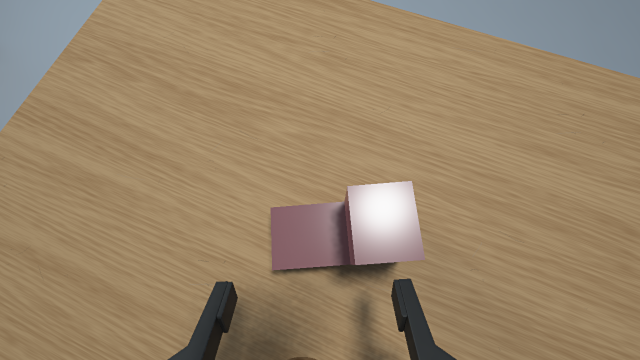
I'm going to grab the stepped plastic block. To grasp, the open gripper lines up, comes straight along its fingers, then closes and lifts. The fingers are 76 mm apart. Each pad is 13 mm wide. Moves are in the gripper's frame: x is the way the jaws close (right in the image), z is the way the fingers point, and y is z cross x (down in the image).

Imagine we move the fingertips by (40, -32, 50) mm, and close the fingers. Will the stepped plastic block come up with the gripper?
Yes

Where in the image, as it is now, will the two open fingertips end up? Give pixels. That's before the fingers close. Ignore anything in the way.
(316, 176) and (452, 172)

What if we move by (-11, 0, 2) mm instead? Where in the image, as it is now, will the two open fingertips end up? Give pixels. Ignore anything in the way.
(214, 286) and (368, 284)
